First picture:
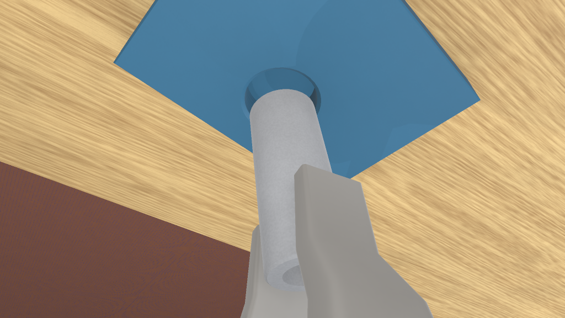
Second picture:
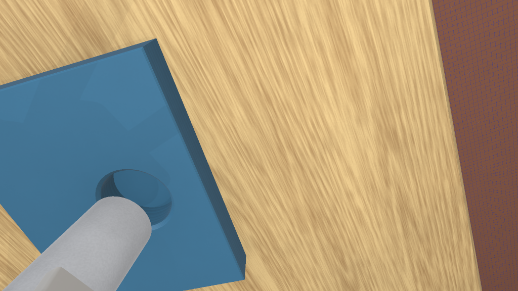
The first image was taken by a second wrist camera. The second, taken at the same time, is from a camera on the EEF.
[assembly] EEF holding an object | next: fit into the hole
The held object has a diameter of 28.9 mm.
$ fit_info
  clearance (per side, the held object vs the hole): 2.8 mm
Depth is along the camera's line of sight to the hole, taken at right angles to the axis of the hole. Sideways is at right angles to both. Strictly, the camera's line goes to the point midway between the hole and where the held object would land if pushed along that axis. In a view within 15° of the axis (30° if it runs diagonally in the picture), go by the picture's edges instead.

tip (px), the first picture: x=282, y=115
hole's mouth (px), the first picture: x=280, y=103
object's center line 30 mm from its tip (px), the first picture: x=291, y=168
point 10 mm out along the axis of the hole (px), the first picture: x=280, y=116
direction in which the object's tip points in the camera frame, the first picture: [-0.12, -0.76, 0.64]
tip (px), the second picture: x=120, y=224
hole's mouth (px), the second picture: x=135, y=202
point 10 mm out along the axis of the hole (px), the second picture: x=127, y=215
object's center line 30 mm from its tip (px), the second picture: x=81, y=271
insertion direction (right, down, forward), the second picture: [0.02, -0.48, 0.88]
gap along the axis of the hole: 13 mm
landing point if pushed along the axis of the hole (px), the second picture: x=131, y=205
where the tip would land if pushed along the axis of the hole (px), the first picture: x=282, y=97

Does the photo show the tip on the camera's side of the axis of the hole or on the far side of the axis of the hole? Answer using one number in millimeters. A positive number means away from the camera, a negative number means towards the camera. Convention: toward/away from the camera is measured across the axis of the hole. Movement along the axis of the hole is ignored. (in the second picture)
3

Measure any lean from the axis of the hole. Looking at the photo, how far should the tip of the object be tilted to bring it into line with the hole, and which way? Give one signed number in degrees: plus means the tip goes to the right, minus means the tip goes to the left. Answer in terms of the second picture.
-8°

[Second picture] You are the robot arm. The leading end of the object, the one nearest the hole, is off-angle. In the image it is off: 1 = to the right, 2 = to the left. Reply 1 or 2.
1

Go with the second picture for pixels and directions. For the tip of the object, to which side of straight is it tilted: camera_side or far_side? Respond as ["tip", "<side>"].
["tip", "far_side"]

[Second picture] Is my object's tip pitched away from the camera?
Yes.

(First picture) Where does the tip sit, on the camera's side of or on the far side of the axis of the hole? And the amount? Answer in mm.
camera's side, 3 mm
